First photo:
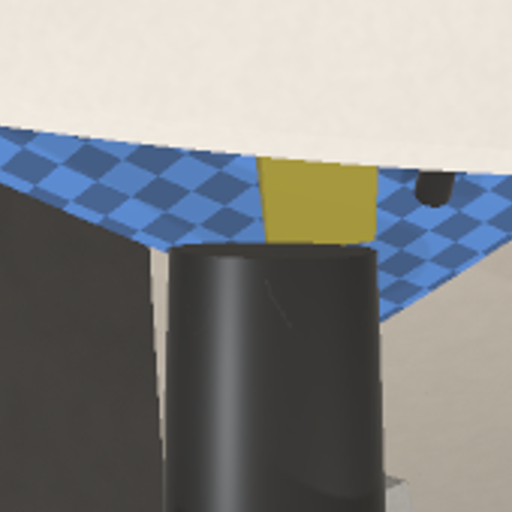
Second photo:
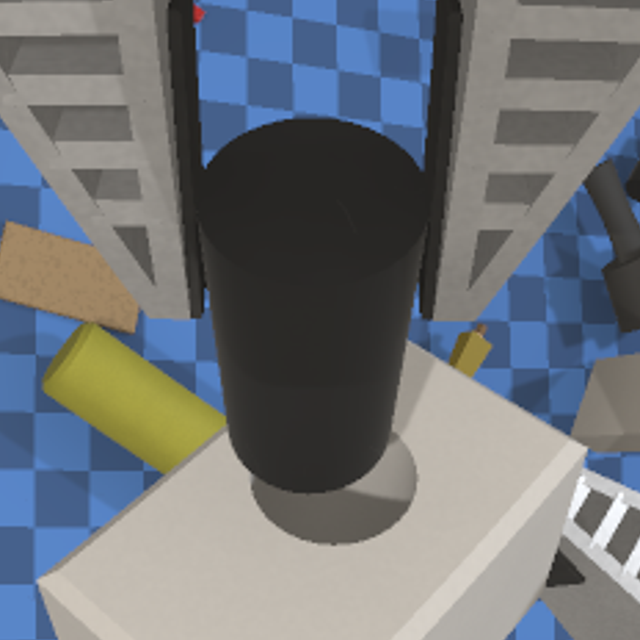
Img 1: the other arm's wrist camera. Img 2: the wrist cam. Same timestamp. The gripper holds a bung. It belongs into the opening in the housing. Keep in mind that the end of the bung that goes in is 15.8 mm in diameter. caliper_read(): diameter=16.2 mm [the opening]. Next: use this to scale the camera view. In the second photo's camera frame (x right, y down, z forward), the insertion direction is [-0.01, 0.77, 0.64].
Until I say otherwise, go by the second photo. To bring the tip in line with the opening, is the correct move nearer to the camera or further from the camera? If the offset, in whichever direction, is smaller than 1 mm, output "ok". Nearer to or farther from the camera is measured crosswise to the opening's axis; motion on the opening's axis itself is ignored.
ok
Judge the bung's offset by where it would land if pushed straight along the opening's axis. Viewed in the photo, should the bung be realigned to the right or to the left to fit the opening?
Right
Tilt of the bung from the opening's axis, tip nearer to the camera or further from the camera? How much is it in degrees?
further, 6.3°
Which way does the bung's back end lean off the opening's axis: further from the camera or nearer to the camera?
nearer
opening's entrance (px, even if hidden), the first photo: (262, 139)
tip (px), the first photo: (273, 249)
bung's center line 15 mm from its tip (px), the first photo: (273, 449)
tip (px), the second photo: (309, 422)
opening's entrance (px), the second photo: (333, 475)
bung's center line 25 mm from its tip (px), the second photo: (312, 238)
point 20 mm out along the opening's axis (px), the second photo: (338, 332)
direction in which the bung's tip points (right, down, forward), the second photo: [-0.01, 0.69, 0.72]
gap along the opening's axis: 8.1 mm
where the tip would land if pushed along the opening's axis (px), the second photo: (308, 475)
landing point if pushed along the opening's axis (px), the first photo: (283, 139)
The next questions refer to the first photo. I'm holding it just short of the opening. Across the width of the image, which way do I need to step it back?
To the left.
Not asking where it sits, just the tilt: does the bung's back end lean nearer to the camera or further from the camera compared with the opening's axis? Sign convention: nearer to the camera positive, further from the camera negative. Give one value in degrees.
4.1
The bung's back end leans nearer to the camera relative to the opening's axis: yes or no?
yes
